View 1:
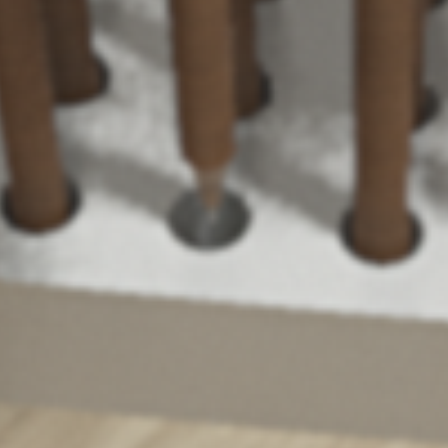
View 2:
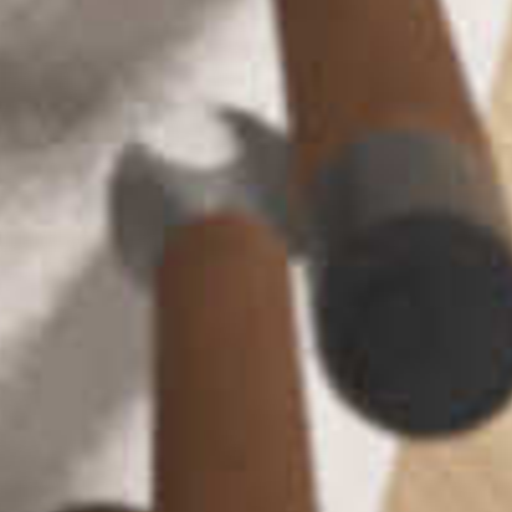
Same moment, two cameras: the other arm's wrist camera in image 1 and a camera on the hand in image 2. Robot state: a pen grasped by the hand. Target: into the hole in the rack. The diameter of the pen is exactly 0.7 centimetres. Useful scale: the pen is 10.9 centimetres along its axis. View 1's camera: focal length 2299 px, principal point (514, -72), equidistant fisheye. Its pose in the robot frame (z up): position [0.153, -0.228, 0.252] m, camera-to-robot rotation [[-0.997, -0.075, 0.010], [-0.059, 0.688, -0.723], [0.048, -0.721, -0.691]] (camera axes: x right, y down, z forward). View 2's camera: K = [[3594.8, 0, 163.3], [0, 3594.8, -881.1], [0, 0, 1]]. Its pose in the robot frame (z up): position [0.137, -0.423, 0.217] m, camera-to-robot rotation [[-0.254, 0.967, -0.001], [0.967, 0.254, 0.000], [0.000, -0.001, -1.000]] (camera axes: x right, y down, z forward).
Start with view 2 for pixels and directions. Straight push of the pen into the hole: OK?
Yes. It's lined up and straight, so guide it straight in.
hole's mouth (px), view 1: (208, 217)
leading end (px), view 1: (212, 219)
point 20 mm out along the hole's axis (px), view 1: (200, 111)
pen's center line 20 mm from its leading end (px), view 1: (204, 113)
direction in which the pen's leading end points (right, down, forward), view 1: [-0.05, 0.72, 0.69]
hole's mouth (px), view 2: (208, 209)
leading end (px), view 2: (218, 201)
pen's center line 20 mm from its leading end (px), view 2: (225, 328)
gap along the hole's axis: 0.2 mm
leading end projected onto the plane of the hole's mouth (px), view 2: (218, 200)
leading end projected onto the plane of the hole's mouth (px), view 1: (212, 220)

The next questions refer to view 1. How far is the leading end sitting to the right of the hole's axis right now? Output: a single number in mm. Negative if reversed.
0.5
